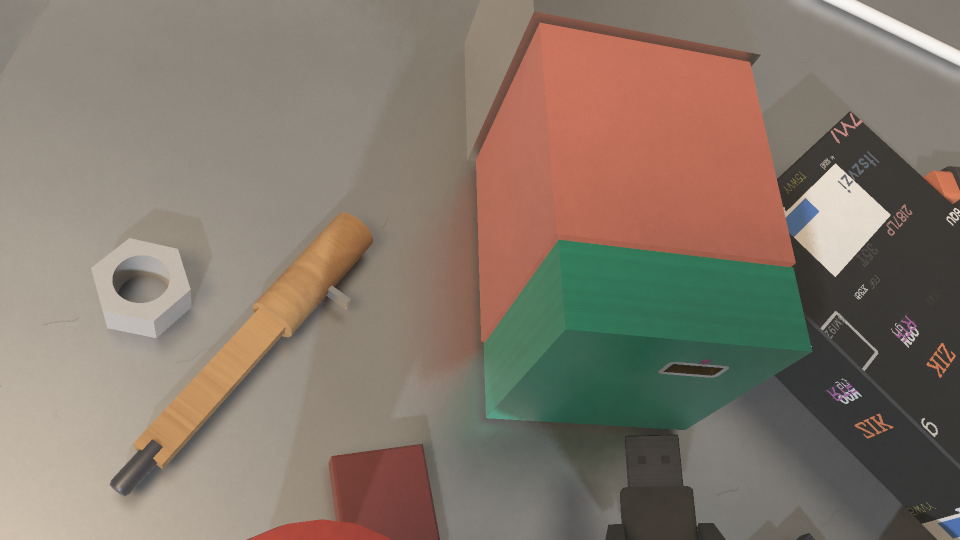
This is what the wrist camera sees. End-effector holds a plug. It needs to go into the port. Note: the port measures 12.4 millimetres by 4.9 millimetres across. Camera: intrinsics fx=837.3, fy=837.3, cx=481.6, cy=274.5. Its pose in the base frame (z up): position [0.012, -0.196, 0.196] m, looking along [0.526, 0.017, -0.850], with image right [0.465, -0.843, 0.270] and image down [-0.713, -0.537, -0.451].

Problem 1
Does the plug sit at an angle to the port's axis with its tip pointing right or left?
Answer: Right
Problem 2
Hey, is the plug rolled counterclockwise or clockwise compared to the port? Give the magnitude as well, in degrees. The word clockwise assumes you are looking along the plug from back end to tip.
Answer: Counterclockwise, 23 deg
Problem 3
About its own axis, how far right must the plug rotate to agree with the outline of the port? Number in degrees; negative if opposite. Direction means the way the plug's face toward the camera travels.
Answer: 23
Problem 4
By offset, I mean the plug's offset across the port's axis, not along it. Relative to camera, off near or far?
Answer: Far
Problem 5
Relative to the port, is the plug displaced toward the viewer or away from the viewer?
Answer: Away from the viewer
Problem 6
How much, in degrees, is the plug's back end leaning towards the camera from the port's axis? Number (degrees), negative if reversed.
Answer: -1
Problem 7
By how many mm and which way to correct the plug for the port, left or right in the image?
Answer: 11 mm right
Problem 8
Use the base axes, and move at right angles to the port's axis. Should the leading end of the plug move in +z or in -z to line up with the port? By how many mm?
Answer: +z, 19 mm
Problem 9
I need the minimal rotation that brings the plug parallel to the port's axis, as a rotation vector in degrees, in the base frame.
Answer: [-1, 2, 2]
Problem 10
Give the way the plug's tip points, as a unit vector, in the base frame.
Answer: [0.88, 0.48, 0.03]
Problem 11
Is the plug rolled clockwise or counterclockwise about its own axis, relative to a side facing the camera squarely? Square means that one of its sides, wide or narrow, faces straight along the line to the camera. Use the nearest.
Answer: Clockwise
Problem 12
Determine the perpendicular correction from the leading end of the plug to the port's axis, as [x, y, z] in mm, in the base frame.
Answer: [1.1, -1.9, 18.9]
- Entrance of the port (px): [693, 369]
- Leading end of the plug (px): [651, 437]
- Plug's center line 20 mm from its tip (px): [658, 526]
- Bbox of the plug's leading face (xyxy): [624, 434, 678, 440]
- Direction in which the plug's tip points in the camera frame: [0.01, -0.90, 0.44]
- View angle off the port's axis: 70 deg
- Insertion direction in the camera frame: [-0.03, -0.89, 0.46]
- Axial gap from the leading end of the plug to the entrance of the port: 10 mm
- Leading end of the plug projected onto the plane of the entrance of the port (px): [646, 397]
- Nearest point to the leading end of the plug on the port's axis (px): [700, 412]
